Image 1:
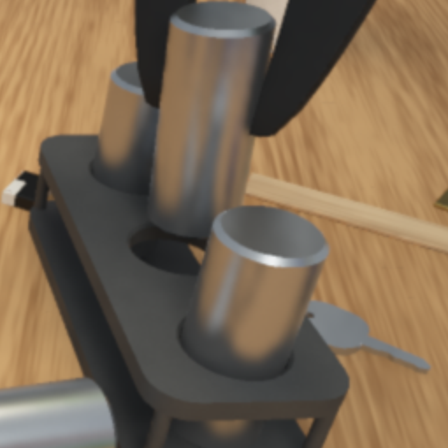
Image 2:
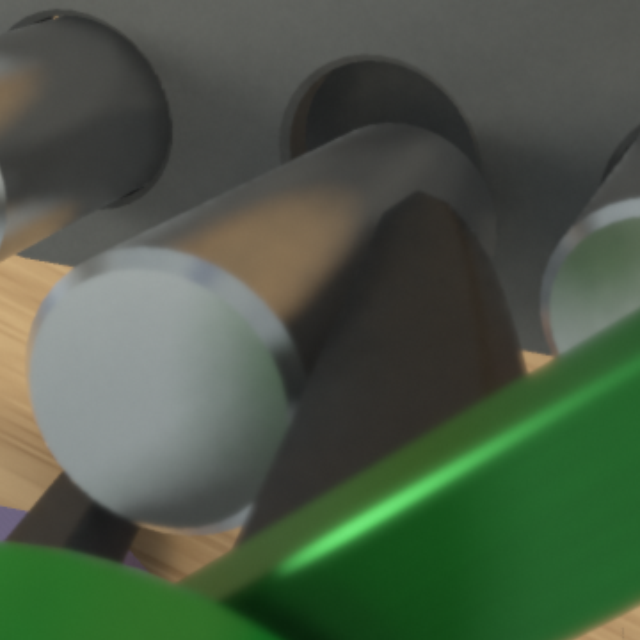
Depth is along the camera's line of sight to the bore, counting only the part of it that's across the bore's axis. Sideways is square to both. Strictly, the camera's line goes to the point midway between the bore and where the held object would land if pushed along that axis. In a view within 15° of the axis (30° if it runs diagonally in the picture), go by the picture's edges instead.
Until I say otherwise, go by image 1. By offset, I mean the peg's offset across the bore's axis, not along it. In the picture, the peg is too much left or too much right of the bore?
Too much right
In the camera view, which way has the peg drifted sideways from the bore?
To the right
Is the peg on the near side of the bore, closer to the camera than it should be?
No
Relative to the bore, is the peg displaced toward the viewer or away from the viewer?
Away from the viewer
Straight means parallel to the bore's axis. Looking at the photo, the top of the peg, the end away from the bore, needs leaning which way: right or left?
right
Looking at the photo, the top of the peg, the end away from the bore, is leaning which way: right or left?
left
